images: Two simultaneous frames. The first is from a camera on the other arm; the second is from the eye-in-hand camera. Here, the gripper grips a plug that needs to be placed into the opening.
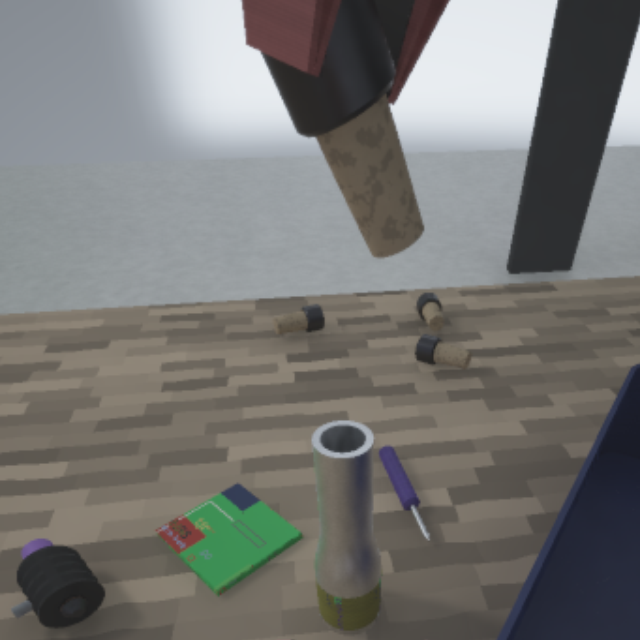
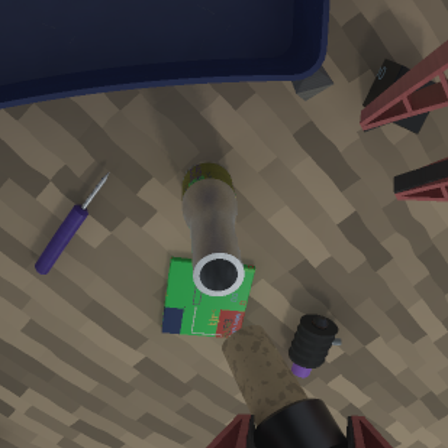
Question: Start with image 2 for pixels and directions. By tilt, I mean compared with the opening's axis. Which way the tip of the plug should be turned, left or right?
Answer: It should be turned to the right.
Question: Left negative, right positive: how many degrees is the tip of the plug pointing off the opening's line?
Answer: -16°
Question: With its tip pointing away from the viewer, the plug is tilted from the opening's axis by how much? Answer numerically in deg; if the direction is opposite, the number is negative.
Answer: -20
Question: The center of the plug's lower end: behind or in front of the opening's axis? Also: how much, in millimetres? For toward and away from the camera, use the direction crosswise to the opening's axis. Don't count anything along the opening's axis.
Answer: 17.6 mm in front
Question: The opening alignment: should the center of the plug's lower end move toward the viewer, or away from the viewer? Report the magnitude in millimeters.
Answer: 17.6 mm away
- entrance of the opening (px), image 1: [342, 438]
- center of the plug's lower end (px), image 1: [397, 239]
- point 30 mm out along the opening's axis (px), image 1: [339, 348]
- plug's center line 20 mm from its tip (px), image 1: [357, 134]
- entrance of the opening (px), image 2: [218, 275]
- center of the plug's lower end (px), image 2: [243, 340]
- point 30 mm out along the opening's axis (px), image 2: [225, 323]
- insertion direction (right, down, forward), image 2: [-0.23, -0.59, 0.77]
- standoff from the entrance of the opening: 60.4 mm
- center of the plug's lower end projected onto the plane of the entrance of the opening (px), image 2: [223, 233]
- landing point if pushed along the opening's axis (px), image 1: [388, 461]
